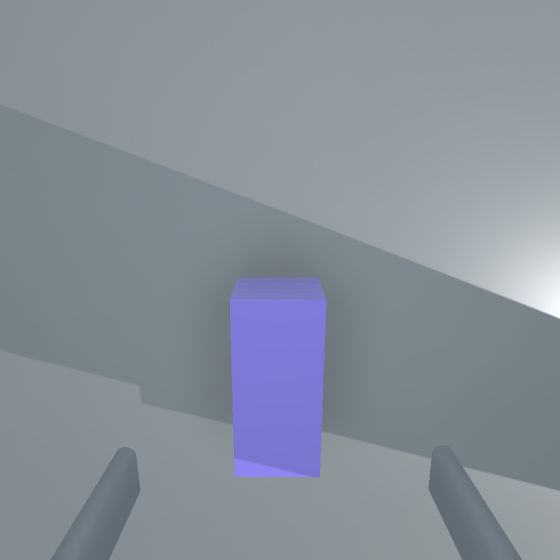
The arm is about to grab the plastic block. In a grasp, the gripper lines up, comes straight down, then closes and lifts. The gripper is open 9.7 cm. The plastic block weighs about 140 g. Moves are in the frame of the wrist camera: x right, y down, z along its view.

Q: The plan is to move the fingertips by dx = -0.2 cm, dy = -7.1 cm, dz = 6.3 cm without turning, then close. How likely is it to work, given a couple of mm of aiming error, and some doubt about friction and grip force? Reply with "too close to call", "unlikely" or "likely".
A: unlikely

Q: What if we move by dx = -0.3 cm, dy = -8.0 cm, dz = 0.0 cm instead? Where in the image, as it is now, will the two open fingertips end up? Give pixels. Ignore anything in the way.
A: [130, 232] and [419, 229]

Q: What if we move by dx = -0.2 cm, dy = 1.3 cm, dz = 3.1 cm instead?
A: [161, 464] and [393, 462]

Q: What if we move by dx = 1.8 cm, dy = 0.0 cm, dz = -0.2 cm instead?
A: [193, 472] and [487, 470]

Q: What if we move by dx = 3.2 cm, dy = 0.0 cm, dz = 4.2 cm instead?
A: [246, 422] and [463, 420]

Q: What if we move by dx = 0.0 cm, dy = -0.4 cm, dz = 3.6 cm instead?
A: [170, 417] and [396, 416]

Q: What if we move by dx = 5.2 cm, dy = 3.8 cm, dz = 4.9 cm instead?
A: [291, 498] and [500, 497]

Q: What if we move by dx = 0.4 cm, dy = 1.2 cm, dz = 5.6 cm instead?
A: [190, 437] and [391, 435]
